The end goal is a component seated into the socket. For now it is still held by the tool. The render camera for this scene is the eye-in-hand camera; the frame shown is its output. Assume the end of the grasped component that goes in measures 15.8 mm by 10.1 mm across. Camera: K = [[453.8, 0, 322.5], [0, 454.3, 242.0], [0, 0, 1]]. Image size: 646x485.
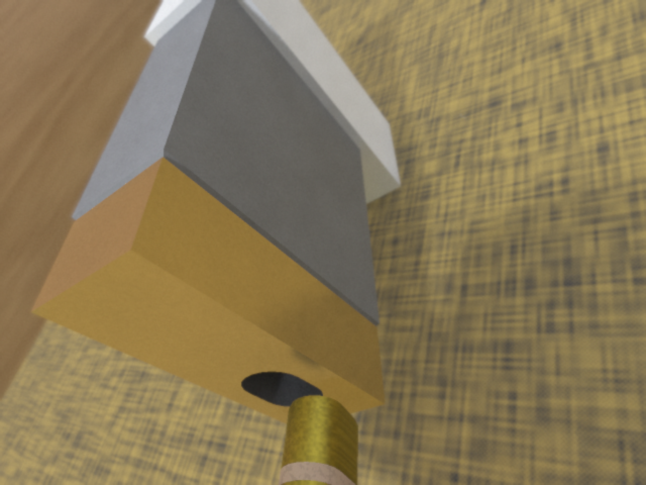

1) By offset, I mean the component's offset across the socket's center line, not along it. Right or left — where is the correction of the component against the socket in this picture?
Left

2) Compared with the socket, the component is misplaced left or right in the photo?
Right

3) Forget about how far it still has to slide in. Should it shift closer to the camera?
No

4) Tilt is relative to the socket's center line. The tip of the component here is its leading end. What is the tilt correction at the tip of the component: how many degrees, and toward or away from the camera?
5° toward the camera

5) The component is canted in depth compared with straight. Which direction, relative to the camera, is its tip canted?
Away from the camera

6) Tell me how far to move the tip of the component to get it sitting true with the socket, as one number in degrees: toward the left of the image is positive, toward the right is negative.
5°

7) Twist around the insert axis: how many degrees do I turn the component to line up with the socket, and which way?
9°, counterclockwise

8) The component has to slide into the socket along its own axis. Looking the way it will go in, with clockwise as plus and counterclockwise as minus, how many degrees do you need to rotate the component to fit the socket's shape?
-9°

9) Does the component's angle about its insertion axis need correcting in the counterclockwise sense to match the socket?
Yes.
